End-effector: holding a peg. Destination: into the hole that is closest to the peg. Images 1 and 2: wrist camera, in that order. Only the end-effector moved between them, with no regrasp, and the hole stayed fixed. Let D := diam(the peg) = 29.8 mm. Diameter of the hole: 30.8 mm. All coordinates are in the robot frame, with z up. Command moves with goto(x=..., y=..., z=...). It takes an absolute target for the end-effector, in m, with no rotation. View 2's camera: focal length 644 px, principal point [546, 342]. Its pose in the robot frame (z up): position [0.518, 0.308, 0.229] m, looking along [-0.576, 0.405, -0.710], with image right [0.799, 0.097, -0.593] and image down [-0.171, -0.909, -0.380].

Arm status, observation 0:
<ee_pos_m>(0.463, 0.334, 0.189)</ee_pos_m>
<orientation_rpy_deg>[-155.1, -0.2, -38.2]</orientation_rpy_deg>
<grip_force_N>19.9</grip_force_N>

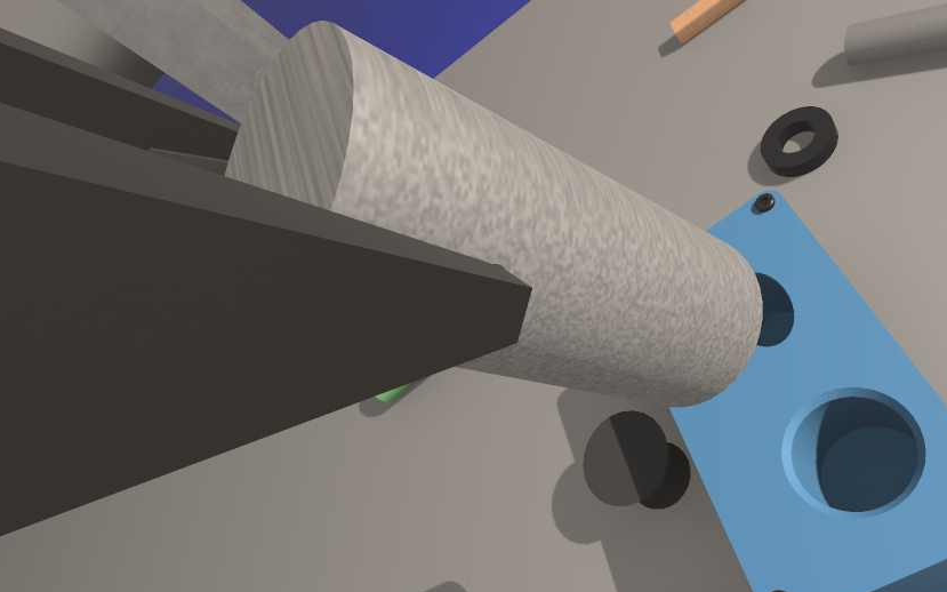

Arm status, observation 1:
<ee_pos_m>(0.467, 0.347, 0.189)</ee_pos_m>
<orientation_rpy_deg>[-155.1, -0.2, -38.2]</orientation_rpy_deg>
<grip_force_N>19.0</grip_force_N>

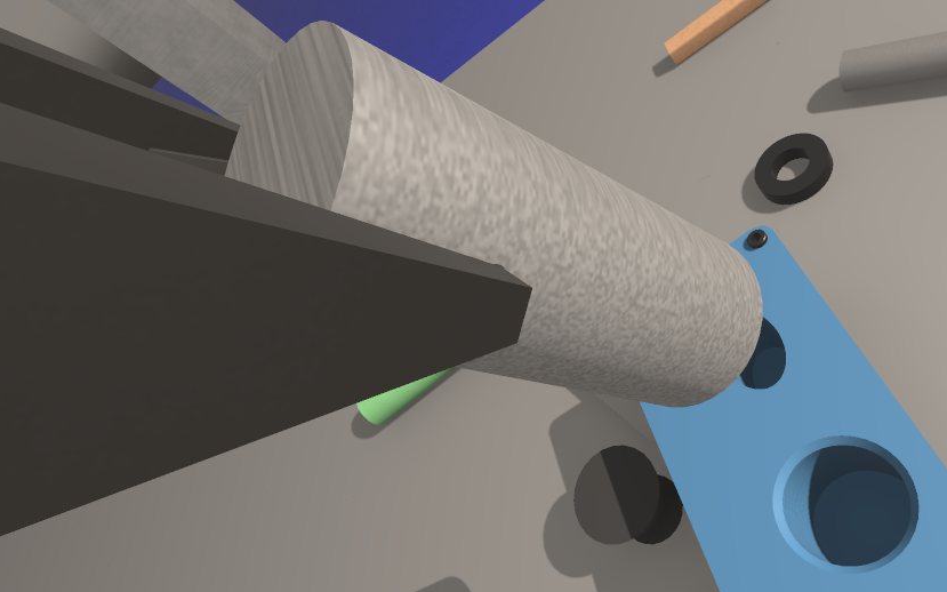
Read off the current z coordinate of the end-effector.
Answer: 0.189 m
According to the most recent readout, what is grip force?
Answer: 19.0 N
